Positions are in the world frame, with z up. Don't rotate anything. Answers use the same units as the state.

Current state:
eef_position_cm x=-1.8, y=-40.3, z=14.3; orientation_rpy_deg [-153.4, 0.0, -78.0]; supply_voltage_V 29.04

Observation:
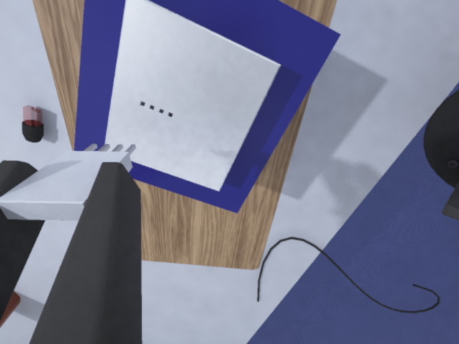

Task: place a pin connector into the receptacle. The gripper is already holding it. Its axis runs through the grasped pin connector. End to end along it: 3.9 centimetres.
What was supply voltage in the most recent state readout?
29.04 V
